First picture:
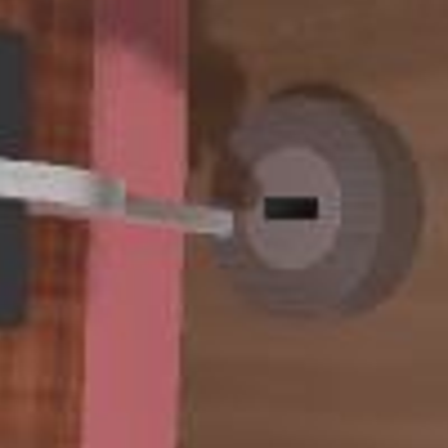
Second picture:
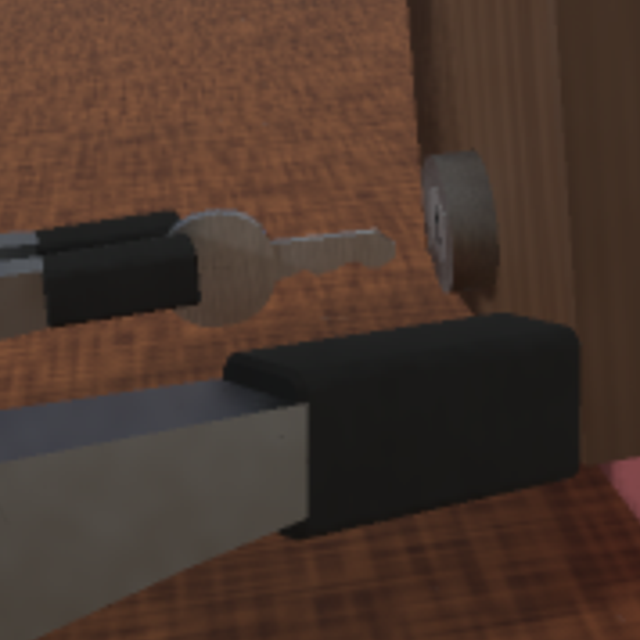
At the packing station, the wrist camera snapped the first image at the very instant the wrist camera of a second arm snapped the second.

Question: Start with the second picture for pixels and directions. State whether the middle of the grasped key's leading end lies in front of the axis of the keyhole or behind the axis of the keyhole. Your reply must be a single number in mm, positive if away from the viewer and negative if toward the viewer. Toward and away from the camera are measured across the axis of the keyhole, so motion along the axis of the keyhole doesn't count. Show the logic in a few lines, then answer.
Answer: The second picture: leading end at [394, 248], keyhole at [437, 224]
The first picture: leading end at [224, 224], keyhole at [291, 208]
Let g be the gap along the axis, d the offset away from the second picture's camera, and s the offset downward in the second picture
s ≈ 3.0 mm
In the second picture it looks 7.5 mm out along the axis: 0.98 g + 0.18 d = 7.5
In the first picture it looks 2.1 mm across the axis (down is positive): -0.93 d + 0.36 s = 2.1
Solving: g = 7.9 mm, d = -1.1 mm
Final answer: -1.1
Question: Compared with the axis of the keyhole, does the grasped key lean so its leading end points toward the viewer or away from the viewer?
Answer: Toward
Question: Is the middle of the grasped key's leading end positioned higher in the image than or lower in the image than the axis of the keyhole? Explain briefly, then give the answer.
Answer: Leading end at [394, 248], keyhole at [437, 224]
Gap along the axis ≈ 7.9 mm
Pushed straight in, it lands at [441, 241]
Its miss has a component of 18.0 px toward the bottom of the picture
Scale that way ≈ 6.04 px/mm
Offset = 18.0 / 6.04 = 3.0 mm
Final answer: Lower
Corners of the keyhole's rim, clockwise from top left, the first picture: [264, 197], [319, 197], [318, 219], [264, 218]
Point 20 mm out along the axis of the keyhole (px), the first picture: [163, 199]
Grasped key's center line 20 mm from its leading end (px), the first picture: [86, 201]
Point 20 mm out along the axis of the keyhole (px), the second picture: [319, 240]
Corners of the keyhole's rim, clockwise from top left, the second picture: [434, 202], [437, 205], [440, 246], [437, 242]
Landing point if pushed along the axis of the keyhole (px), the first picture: [272, 227]
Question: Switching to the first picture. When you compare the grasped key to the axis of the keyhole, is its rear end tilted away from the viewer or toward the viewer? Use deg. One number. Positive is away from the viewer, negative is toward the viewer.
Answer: 0
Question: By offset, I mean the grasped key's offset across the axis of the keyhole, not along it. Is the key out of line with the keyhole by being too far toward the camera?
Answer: No
